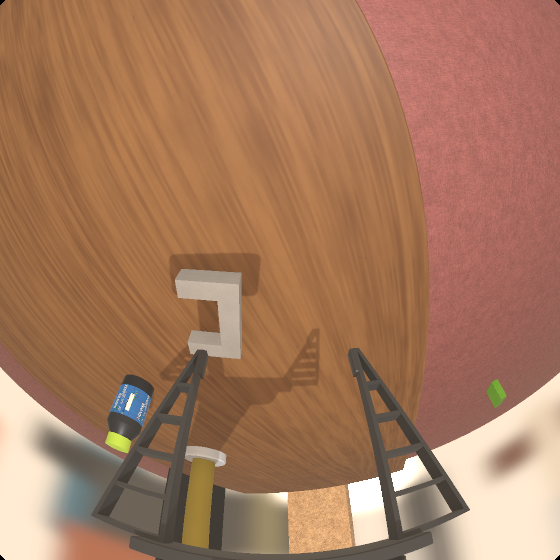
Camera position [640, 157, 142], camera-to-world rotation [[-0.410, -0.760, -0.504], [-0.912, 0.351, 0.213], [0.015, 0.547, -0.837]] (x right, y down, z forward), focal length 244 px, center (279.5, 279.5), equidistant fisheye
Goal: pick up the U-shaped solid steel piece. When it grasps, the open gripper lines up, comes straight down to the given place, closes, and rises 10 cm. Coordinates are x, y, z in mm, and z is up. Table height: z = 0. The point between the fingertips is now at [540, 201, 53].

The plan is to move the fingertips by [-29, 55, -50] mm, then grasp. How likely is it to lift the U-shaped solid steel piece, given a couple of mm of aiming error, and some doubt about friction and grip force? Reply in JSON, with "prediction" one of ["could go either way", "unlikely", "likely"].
{"prediction": "likely"}

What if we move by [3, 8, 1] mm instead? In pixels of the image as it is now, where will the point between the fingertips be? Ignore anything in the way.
[263, 356]

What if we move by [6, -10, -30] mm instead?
[287, 308]

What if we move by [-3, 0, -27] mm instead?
[279, 325]

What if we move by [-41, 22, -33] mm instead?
[274, 359]

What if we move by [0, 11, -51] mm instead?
[264, 304]

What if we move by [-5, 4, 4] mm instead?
[275, 366]

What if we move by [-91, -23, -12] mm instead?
[347, 394]

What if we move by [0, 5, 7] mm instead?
[269, 365]
